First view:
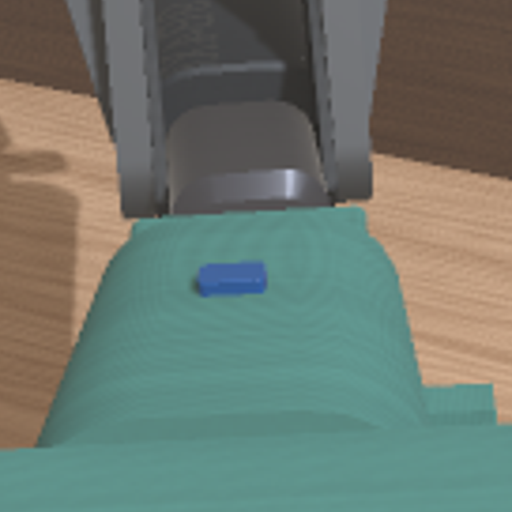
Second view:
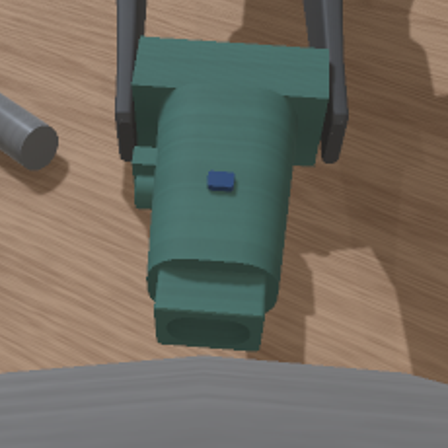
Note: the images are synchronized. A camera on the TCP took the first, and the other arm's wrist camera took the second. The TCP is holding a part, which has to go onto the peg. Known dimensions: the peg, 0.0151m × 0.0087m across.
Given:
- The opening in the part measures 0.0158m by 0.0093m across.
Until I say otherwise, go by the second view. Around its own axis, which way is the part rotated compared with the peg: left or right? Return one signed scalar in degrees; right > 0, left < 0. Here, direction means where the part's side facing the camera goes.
0.7
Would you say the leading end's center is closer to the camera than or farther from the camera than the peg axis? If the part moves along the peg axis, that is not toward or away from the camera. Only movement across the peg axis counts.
Closer
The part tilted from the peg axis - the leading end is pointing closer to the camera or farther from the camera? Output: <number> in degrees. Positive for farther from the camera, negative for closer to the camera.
1.4
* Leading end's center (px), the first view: x=253, y=285
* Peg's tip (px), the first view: x=252, y=223
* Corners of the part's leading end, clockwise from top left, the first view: x=130, y=218, x=366, y=203, x=375, y=351, x=144, y=364
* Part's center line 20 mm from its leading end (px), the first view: x=246, y=382
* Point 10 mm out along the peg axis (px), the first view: x=258, y=265
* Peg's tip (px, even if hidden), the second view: x=203, y=428
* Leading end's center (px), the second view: x=208, y=331
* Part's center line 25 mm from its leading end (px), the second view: x=218, y=223
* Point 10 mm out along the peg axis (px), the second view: x=203, y=377
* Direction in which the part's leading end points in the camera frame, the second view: [-0.09, 0.89, -0.44]
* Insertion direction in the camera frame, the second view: [0.00, 0.89, -0.46]
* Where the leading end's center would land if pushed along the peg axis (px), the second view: x=208, y=423
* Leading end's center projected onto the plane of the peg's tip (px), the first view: x=242, y=205
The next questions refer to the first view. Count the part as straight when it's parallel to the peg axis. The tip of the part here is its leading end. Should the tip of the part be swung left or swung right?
It should be swung left.
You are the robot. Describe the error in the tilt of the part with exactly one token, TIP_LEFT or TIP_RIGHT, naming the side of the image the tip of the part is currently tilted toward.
TIP_RIGHT
